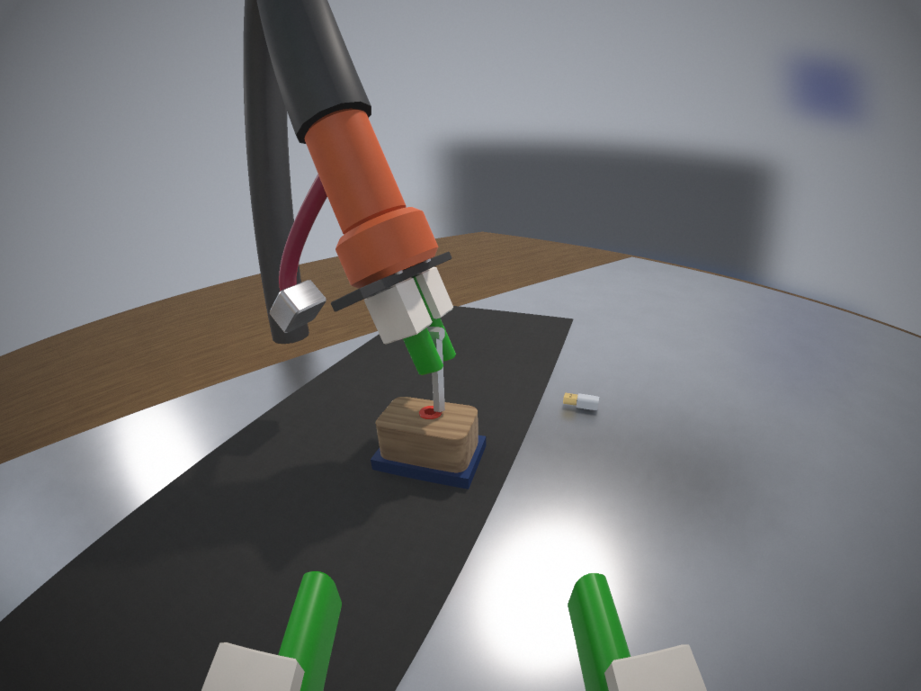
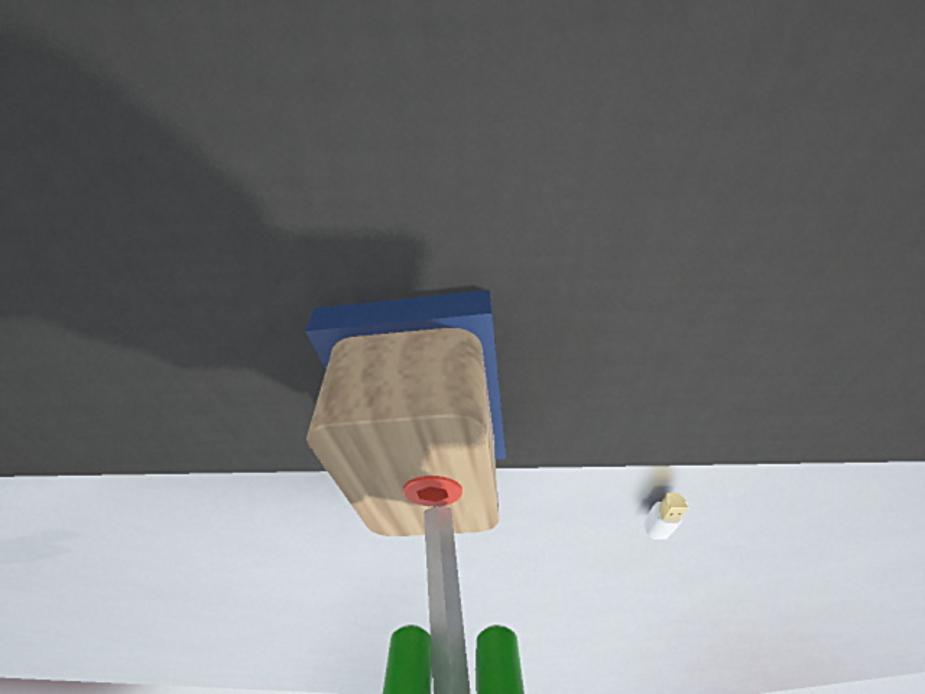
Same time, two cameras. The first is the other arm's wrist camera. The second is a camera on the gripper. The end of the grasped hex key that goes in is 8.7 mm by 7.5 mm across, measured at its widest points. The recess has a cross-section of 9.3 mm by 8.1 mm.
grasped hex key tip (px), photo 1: (439, 410)
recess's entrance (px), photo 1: (430, 411)
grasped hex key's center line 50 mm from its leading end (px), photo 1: (436, 338)
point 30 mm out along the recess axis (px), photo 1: (427, 372)
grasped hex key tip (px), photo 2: (437, 512)
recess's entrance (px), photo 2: (432, 494)
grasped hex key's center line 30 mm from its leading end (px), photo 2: (447, 641)
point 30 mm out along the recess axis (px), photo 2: (426, 626)
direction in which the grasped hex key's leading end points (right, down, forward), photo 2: [-0.11, -0.67, 0.73]
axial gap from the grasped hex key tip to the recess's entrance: 2 mm
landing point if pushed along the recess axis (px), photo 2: (437, 504)
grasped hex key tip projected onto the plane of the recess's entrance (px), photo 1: (439, 412)
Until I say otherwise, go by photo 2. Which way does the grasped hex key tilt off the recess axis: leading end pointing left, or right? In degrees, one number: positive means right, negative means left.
-6
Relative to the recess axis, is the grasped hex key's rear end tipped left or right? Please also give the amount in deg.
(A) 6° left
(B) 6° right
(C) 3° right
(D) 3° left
B
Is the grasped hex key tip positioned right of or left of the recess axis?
right
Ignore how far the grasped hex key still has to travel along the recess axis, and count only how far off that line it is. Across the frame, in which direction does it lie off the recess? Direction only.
right
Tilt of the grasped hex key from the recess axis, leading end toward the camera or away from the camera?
away
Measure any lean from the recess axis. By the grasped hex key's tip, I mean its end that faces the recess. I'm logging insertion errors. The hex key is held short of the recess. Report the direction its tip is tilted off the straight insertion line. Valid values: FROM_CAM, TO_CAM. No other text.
FROM_CAM
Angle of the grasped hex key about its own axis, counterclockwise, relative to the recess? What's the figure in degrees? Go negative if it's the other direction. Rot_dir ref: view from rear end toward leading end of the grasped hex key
-8
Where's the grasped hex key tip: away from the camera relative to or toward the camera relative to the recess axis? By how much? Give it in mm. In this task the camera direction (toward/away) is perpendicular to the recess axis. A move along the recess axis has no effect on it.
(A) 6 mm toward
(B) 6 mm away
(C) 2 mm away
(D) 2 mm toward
B
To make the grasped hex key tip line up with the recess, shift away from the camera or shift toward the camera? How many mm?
toward, 6 mm
